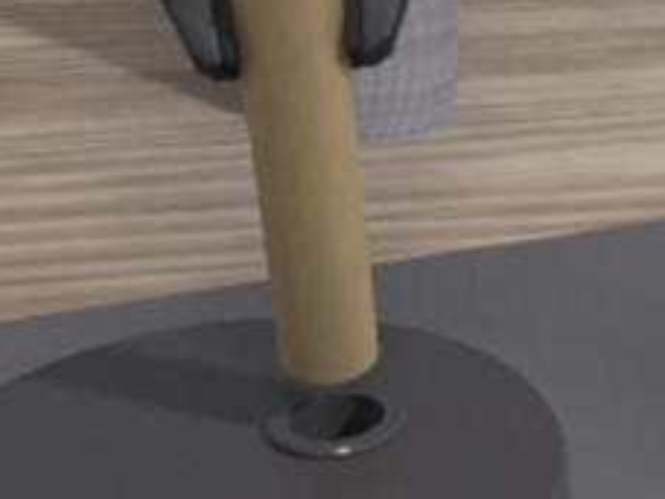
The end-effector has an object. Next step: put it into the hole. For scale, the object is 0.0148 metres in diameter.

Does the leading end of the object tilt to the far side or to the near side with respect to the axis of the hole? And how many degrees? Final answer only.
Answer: far side, 8 deg

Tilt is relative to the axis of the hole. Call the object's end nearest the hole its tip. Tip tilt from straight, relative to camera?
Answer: 8° away from the camera.

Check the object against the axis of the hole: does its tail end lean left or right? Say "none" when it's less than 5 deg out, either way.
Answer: none

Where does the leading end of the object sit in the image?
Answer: (328, 355)

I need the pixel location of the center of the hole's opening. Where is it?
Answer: (335, 416)

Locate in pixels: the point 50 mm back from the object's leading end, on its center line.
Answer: (292, 45)

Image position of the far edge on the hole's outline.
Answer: (333, 394)

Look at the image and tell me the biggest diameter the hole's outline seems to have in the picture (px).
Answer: 98 px

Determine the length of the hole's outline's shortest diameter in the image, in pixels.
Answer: 46 px

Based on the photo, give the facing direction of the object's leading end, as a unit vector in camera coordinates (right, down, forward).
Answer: [0.06, 0.74, 0.67]

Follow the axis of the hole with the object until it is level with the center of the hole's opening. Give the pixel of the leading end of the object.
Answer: (336, 412)
